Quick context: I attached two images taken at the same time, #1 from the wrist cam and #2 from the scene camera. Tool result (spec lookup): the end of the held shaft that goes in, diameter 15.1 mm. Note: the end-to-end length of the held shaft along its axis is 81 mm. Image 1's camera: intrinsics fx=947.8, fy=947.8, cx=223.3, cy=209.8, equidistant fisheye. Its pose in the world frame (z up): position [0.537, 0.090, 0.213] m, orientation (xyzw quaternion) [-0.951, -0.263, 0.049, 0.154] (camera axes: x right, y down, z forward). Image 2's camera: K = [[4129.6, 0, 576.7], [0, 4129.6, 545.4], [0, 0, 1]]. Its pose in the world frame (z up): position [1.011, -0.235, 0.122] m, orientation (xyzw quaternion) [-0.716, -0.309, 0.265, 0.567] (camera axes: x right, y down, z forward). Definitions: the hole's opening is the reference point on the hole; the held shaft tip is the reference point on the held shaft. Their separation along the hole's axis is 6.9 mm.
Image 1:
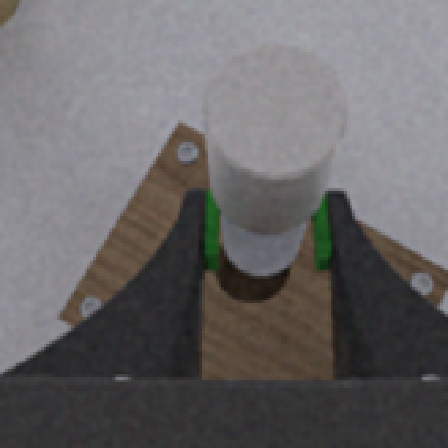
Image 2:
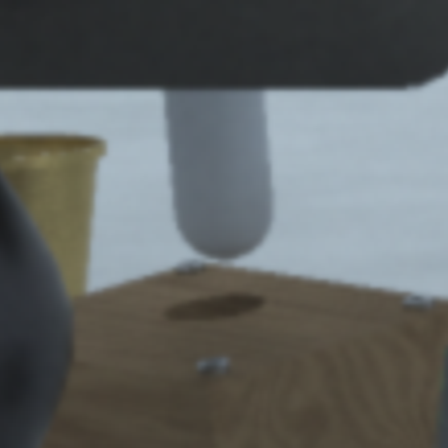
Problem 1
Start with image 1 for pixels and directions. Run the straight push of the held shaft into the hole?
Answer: Not yet. Swing the held shaft's rear end 3° to the left, pivoting on its tip. Move the held shaft 2.1 mm to the left and 3.1 mm toward the bottom of the picture. Then guide it straight in.
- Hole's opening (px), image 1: [252, 265]
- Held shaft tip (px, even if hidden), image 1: [261, 244]
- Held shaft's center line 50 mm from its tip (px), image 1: [268, 177]
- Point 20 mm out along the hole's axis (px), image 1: [247, 247]
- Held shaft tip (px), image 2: [228, 258]
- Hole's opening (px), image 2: [214, 307]
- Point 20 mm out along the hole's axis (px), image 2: [195, 178]
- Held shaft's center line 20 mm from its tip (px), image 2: [216, 128]
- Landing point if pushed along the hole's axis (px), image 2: [234, 302]
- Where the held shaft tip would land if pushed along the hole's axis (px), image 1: [262, 250]

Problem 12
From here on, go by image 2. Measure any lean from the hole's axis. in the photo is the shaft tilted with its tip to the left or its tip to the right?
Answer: left

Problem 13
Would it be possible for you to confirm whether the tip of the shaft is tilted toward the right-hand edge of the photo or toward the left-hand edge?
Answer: It is tilted toward the left-hand edge.

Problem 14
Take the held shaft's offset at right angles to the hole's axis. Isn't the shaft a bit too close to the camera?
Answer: No
